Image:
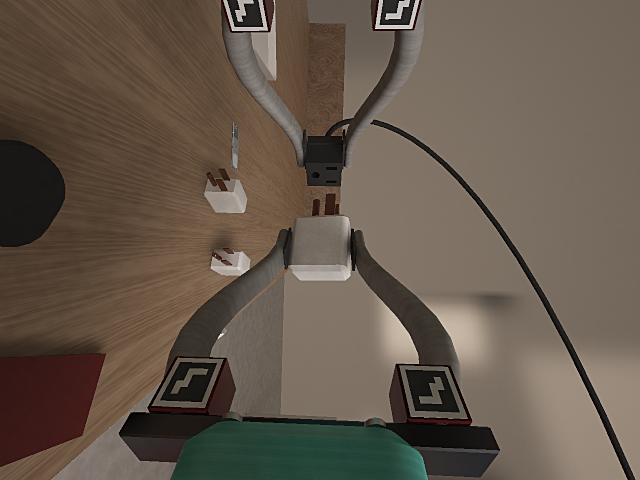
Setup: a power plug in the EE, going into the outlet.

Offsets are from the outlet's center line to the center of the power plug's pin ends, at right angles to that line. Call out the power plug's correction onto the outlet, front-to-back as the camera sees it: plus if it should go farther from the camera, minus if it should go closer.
-3 mm
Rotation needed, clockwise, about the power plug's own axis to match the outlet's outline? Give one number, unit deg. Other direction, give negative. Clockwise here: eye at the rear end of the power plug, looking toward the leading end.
11.1
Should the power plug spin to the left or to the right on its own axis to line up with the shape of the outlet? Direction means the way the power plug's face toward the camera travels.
Right
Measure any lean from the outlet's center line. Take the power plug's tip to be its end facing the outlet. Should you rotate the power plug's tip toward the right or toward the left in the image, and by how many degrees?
Toward the left, 2.3°
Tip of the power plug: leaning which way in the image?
Right
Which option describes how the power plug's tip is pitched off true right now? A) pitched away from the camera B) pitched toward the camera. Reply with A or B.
B
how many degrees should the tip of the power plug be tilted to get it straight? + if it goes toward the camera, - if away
-6.1°
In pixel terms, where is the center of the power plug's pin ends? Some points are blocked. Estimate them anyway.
(325, 199)
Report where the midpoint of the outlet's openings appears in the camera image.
(323, 175)
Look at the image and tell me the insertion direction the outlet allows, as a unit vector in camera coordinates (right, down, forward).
[0.03, -0.85, 0.52]
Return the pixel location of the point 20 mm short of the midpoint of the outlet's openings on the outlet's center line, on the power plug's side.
(323, 197)
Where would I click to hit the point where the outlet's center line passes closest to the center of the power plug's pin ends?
(323, 197)
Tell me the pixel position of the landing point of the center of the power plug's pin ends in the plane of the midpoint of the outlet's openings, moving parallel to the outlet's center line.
(326, 178)
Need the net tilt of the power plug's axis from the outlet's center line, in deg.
6.6°
